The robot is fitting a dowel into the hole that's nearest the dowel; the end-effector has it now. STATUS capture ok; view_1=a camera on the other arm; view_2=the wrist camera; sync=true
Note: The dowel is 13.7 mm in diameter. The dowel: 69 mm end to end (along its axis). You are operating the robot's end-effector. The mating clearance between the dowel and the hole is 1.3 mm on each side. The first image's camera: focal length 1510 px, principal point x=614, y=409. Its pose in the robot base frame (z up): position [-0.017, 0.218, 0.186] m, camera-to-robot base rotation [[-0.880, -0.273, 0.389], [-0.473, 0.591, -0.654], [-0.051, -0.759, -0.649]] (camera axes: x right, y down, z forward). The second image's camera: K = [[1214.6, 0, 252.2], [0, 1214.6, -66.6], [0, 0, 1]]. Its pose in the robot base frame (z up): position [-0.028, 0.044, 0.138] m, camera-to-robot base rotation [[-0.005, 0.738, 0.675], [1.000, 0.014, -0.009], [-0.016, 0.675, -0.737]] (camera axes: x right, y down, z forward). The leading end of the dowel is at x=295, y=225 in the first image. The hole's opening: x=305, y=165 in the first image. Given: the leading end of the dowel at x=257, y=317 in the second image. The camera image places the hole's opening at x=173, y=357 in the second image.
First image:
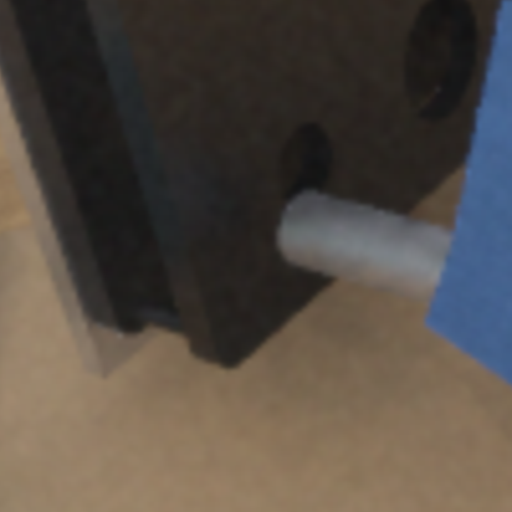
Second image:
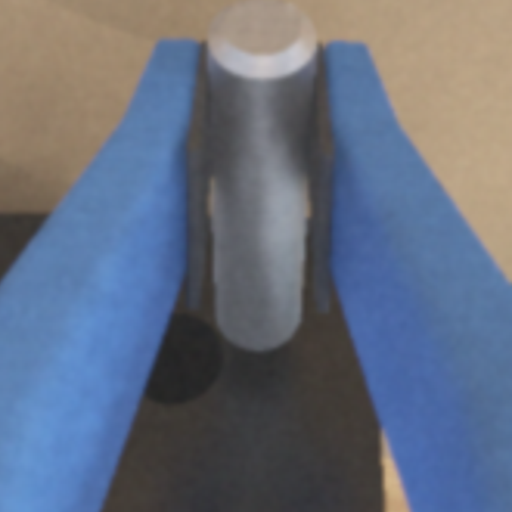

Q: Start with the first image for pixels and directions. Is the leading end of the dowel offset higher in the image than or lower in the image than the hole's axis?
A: Lower

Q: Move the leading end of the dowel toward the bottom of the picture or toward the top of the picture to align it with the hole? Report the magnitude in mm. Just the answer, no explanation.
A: 11.4 mm up

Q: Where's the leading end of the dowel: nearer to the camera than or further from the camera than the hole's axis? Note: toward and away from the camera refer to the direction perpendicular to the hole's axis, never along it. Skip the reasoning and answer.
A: Nearer

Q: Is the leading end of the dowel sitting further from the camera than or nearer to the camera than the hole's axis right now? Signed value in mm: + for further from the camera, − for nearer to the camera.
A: -8.5
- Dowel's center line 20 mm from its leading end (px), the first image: x=384, y=251
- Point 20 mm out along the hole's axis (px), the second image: x=168, y=292
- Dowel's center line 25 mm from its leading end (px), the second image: x=259, y=229
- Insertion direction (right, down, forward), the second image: [0.00, 0.74, 0.68]
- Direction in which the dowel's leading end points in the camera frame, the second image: [0.00, 0.74, 0.68]
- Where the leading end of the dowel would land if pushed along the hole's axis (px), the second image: x=257, y=340
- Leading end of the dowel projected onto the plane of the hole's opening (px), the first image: x=263, y=216
